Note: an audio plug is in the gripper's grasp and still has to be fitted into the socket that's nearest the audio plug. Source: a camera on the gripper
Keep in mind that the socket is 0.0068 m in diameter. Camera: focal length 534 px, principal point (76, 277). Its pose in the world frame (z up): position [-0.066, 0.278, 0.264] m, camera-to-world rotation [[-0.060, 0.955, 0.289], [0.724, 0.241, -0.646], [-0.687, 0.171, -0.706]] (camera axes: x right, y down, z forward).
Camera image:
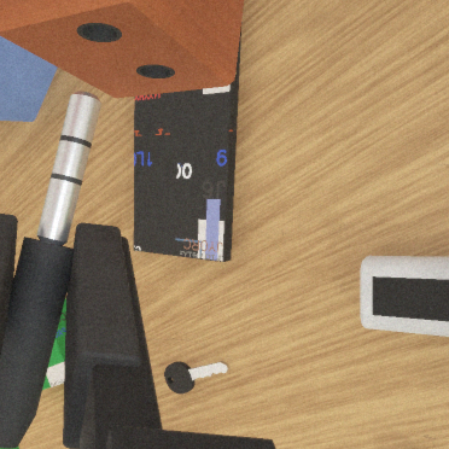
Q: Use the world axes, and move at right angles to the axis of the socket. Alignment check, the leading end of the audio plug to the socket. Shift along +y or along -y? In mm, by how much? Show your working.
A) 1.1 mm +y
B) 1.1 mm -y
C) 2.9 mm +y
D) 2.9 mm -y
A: Move right ≈ 1.0 mm, along [0.05, 0.74, -0.67]
Move farther from the camera ≈ -3.2 mm, along [0.25, -0.66, -0.71]
y: 1.0 × 0.74 + -3.2 × -0.66 = 2.9 mm
Answer: C
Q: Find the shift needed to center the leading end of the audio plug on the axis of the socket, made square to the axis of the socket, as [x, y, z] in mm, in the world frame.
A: [-0.7, 2.9, 1.6]
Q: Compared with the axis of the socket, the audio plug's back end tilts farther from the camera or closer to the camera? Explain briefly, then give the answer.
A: If it were straight, the audio plug would be seen about 74° from end-on
It's seen about 76° from end-on
Its back end leans 76 - 74 = 2° farther from the camera, so its leading end points closer to the camera
Answer: farther
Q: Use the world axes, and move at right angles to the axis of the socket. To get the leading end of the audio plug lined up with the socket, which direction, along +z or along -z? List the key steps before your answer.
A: Move right ≈ 1.0 mm, along [0.05, 0.74, -0.67]
Move farther from the camera ≈ -3.2 mm, along [0.25, -0.66, -0.71]
z: 1.0 × -0.67 + -3.2 × -0.71 = 1.6 mm
Answer: +z
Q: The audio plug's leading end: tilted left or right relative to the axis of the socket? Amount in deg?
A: right, 8 deg
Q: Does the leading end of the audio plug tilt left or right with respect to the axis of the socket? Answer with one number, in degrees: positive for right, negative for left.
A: 8
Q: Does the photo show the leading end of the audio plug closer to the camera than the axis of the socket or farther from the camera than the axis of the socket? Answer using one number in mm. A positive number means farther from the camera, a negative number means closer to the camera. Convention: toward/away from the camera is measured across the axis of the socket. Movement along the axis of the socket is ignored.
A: 3.2
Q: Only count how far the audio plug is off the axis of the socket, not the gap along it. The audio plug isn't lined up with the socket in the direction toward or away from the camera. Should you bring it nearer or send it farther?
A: Nearer
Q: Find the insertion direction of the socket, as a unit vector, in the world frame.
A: [-0.97, -0.13, -0.21]
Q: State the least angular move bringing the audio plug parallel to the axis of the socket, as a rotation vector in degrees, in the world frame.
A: [-2, 4, 7]
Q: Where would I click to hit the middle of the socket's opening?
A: (99, 32)
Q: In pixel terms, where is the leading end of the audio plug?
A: (87, 95)
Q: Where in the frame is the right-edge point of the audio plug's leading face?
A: (98, 97)
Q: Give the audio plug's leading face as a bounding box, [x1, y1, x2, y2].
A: [76, 91, 98, 99]
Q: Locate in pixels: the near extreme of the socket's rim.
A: (100, 25)
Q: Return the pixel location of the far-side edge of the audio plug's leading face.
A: (87, 98)
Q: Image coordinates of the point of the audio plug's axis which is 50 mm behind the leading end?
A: (27, 338)
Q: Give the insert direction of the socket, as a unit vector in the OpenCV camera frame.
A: [0.11, -0.99, -0.04]
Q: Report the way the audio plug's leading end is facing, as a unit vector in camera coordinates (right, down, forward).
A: [0.24, -0.97, -0.07]
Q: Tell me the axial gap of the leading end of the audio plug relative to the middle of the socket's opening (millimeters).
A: 10.9 mm
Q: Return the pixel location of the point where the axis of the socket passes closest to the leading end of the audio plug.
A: (93, 90)
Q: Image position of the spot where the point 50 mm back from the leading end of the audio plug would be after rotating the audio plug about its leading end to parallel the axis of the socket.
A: (60, 346)
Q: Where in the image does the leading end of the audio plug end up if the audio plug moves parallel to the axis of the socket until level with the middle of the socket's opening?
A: (93, 39)
